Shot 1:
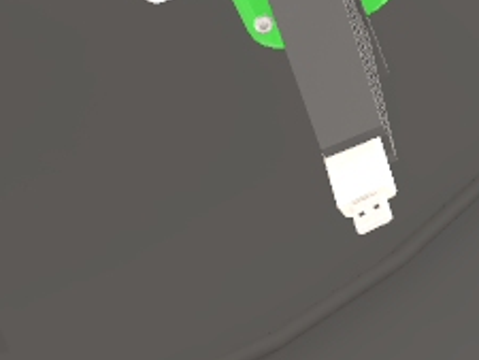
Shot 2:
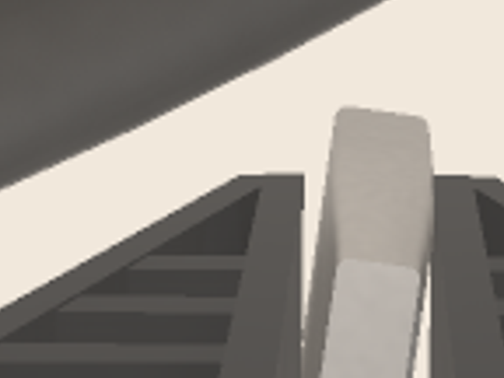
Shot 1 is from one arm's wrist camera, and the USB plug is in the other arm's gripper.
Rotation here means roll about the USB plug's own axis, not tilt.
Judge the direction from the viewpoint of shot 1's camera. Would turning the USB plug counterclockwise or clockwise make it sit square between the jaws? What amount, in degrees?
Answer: 8° clockwise
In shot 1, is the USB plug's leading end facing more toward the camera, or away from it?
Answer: Toward
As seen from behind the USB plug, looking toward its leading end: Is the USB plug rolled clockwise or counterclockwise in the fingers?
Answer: Clockwise
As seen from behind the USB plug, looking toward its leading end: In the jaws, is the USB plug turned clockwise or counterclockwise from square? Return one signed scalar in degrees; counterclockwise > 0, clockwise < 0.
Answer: -8
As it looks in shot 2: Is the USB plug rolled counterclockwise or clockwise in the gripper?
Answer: Clockwise
